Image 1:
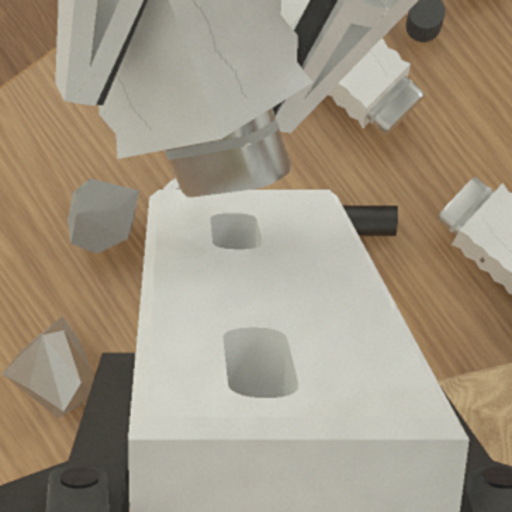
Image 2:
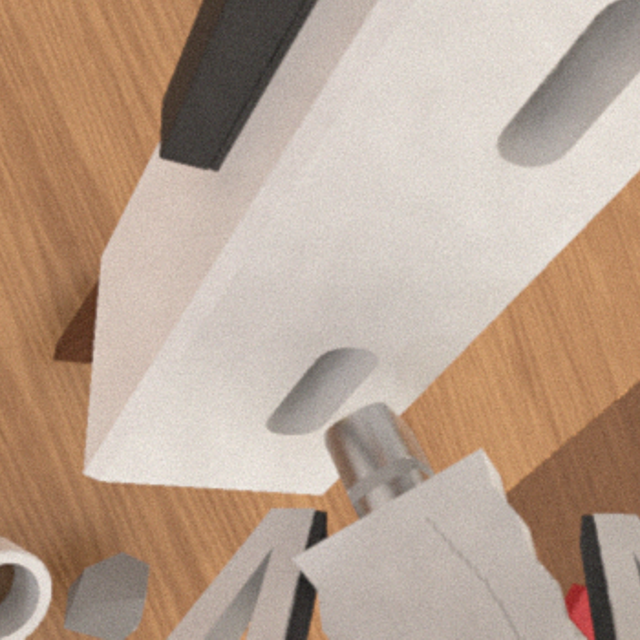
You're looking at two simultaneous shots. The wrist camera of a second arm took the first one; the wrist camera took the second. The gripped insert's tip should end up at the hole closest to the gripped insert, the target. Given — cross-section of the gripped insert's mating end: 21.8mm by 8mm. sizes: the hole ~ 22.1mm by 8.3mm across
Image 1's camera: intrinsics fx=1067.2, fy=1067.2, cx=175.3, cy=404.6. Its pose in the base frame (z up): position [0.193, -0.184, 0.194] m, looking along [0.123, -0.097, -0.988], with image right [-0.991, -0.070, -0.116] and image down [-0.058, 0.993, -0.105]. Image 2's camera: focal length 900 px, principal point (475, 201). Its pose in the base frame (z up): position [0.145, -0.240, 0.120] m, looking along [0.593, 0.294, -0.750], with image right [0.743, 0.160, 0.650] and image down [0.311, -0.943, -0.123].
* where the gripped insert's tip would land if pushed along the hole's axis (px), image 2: (358, 355)
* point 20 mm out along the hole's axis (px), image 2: (335, 545)
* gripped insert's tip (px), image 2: (368, 430)

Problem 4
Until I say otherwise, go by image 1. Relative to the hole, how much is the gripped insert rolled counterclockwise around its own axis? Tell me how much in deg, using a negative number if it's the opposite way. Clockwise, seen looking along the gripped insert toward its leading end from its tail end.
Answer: 45

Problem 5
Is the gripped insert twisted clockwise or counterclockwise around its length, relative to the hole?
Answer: counterclockwise
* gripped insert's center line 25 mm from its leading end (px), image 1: (178, 28)

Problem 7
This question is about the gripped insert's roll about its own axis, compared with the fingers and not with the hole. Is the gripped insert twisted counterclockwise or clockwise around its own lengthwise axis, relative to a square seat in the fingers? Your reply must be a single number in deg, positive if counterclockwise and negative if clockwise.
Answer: 8
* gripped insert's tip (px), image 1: (236, 183)
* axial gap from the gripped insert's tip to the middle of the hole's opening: 10.3 mm
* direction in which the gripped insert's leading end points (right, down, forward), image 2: [-0.48, -0.78, 0.39]

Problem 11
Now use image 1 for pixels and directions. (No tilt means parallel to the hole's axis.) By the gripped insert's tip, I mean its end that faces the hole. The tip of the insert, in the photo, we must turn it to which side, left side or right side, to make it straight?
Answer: left

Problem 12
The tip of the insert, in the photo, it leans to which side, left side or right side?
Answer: right
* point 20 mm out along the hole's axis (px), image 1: (238, 110)
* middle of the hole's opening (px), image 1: (235, 230)

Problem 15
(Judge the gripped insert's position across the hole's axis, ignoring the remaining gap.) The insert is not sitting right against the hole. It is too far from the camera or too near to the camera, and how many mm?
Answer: Too near to the camera, by 9.6 mm.

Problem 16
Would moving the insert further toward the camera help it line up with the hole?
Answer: No
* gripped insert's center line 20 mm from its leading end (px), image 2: (448, 593)
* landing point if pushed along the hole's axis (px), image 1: (235, 246)
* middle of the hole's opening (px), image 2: (320, 394)
